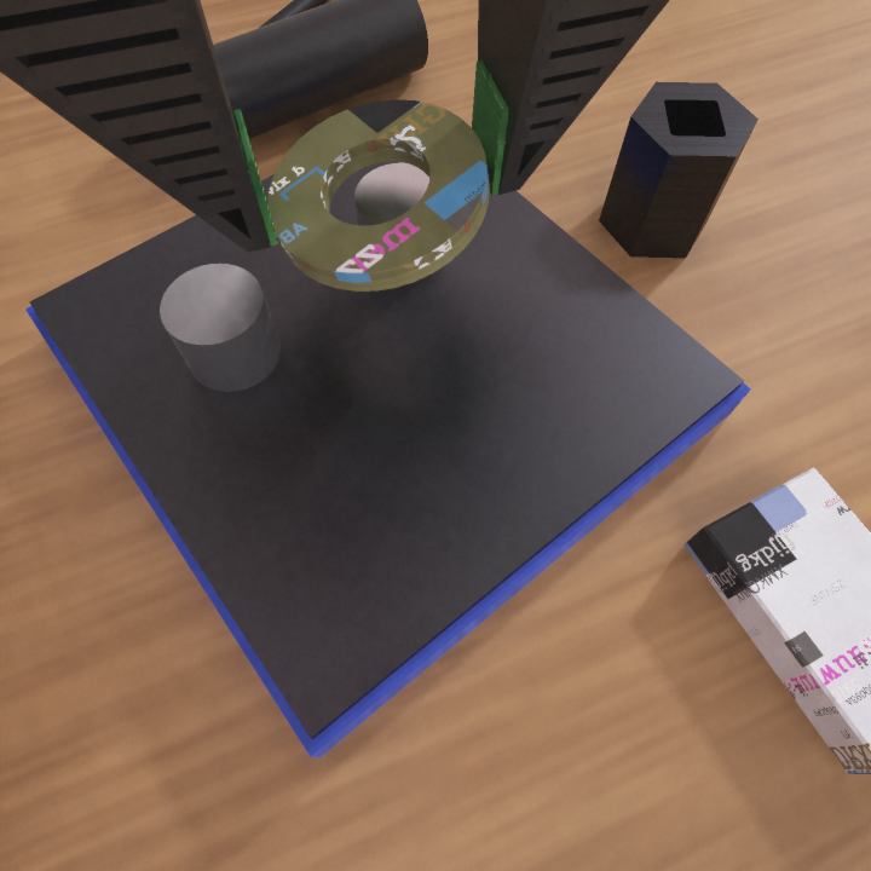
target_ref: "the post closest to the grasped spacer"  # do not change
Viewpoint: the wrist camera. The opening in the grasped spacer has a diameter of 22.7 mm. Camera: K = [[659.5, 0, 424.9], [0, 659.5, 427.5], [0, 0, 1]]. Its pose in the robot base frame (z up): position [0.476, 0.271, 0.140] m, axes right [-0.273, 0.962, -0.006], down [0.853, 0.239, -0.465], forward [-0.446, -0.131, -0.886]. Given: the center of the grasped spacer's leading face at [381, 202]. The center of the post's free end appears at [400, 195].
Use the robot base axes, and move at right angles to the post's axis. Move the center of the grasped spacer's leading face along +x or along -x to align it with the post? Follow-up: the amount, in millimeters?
-x, 10.8 mm
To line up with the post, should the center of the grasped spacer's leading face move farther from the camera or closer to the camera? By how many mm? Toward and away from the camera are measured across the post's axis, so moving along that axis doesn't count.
Farther, 10.0 mm
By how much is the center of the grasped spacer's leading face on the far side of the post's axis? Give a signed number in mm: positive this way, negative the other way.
-10.0
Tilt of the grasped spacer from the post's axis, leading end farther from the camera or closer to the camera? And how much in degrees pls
Farther, 3°
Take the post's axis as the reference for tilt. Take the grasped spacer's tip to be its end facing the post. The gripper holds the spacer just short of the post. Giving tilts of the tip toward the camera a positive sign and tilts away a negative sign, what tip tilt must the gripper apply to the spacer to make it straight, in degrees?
+3°
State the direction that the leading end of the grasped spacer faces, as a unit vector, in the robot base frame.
[-0.10, 0.15, -0.98]
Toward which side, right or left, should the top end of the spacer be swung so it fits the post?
right
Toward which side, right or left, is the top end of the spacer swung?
left
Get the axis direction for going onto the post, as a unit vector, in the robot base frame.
[0.00, 0.00, -1.00]
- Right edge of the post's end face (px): [446, 192]
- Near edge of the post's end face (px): [403, 229]
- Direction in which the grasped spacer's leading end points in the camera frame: [0.17, 0.41, 0.90]
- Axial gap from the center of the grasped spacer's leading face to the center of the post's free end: 7.6 mm
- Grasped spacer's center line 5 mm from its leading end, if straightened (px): [380, 183]
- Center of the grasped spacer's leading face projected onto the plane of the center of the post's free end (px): [383, 229]
